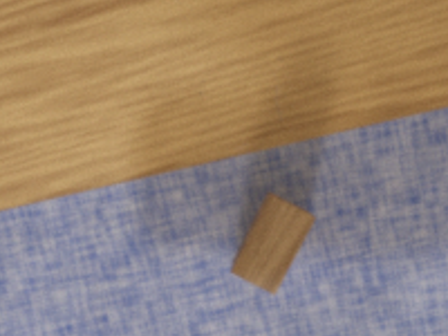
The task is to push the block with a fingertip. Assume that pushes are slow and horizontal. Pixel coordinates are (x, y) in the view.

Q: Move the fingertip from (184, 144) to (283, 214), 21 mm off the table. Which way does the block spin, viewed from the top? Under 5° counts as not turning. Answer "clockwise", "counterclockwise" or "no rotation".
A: clockwise
